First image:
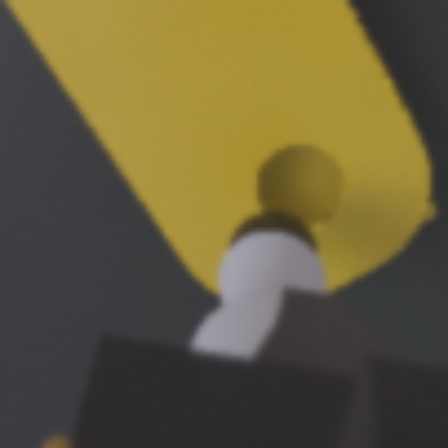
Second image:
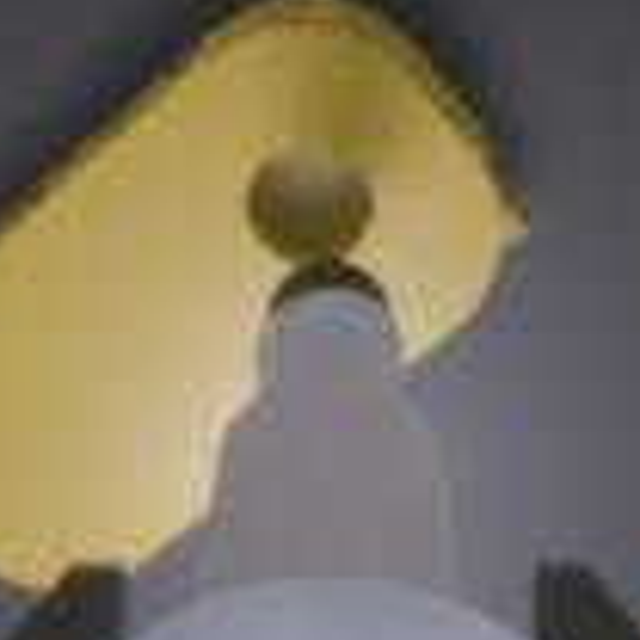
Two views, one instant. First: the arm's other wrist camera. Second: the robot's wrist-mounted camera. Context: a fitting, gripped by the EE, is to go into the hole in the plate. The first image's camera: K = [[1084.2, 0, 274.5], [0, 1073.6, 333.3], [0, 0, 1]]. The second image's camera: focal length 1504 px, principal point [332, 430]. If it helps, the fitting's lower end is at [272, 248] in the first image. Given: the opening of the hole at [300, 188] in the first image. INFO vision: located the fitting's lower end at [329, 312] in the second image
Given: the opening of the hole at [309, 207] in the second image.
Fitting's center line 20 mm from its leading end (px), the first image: [272, 317]
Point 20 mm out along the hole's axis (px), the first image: [305, 236]
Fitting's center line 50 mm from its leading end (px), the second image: [329, 611]
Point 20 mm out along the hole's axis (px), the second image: [296, 281]
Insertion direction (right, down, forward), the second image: [0.05, -0.49, 0.87]
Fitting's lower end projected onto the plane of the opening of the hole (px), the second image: [338, 240]
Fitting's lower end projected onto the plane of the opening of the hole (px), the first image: [272, 203]
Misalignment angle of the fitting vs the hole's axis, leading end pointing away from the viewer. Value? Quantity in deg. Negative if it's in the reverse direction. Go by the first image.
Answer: -3
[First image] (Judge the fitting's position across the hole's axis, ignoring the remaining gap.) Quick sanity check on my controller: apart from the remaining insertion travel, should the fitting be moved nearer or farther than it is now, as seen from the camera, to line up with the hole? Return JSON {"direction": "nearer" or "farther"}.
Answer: {"direction": "nearer"}
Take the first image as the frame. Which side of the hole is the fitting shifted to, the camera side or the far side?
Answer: The far side, 2 mm.
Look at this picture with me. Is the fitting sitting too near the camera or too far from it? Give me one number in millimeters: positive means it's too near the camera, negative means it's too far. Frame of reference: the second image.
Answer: -3 mm
